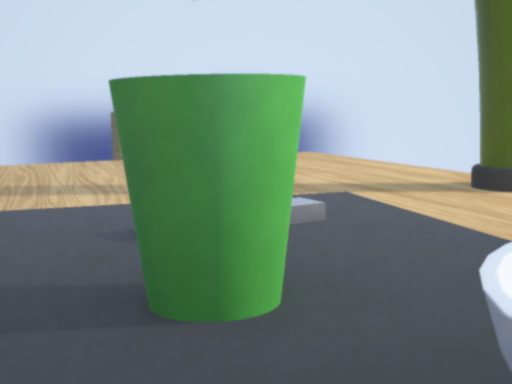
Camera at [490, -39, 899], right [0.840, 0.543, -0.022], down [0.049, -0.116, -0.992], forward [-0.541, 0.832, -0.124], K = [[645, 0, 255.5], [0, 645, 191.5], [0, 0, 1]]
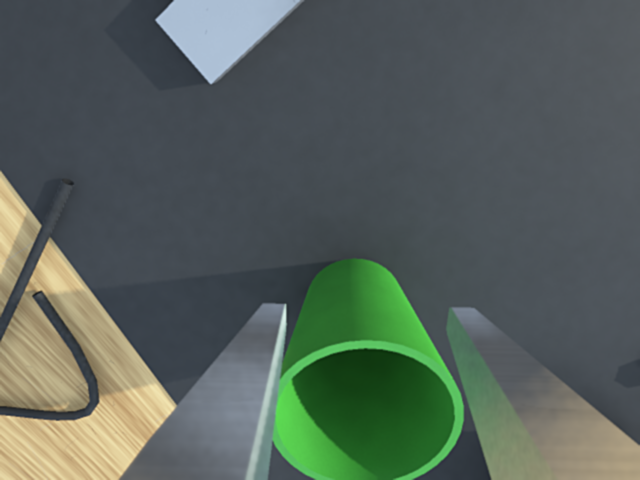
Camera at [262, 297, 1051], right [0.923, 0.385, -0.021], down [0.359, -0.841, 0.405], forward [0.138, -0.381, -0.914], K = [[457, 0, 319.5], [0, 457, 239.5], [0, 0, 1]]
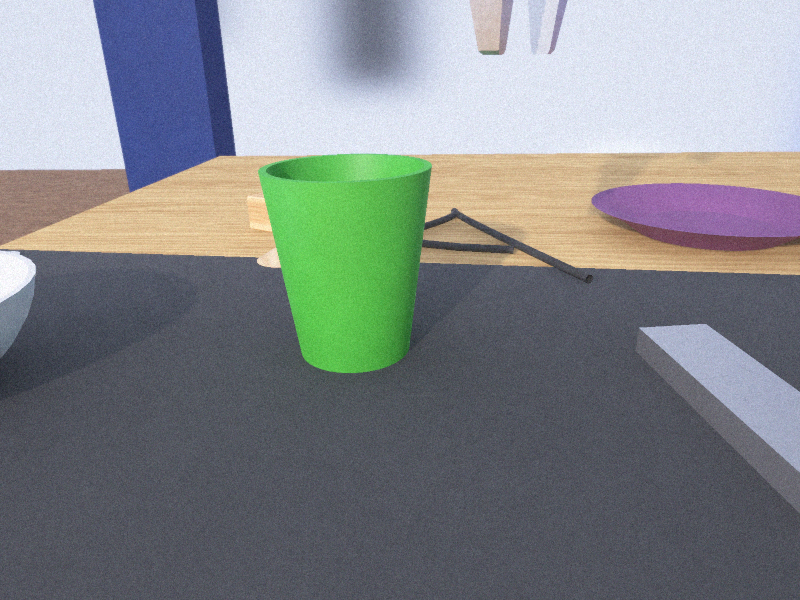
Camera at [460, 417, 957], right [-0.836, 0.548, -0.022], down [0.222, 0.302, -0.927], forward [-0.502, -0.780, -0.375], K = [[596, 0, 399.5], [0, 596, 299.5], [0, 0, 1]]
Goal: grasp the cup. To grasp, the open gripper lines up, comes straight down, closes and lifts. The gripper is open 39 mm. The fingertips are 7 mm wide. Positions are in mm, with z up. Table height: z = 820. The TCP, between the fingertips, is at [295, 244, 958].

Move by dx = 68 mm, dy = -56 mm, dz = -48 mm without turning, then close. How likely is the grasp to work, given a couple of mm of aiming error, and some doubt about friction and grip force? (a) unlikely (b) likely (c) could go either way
c

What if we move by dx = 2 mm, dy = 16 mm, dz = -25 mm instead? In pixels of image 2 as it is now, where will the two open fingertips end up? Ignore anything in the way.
[322, 223] and [463, 226]

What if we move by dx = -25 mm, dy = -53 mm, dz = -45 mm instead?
[183, 336] and [289, 338]

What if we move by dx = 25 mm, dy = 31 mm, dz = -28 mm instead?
[416, 201] and [556, 204]

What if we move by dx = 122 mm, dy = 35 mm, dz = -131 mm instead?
[554, 199] and [631, 200]

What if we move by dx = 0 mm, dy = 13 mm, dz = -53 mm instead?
[313, 198] and [429, 200]
